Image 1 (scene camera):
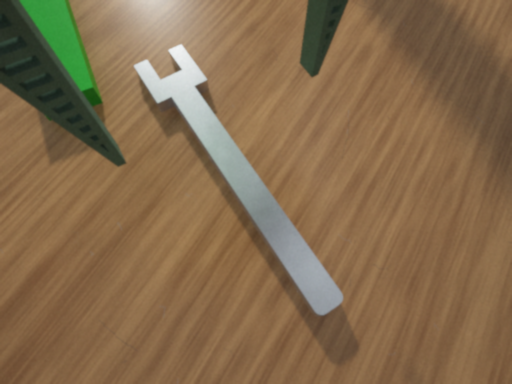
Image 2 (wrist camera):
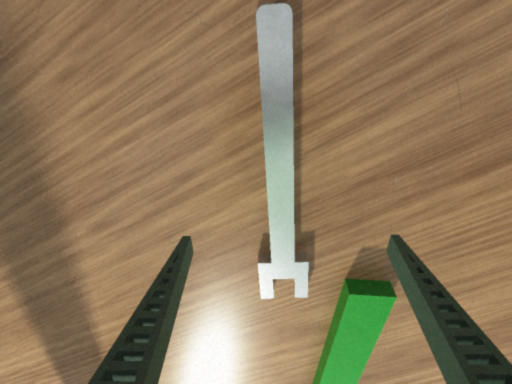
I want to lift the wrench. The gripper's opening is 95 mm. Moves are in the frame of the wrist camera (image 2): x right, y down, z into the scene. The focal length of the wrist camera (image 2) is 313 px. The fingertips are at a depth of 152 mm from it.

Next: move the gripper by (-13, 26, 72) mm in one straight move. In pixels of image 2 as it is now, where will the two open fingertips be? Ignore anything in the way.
(194, 263) and (327, 263)

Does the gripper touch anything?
No

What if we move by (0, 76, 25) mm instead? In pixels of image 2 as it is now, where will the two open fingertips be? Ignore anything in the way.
(201, 369) and (369, 371)

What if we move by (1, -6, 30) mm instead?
(204, 225) and (367, 224)

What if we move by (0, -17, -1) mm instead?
(191, 210) and (389, 208)

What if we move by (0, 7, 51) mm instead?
(208, 242) and (354, 241)
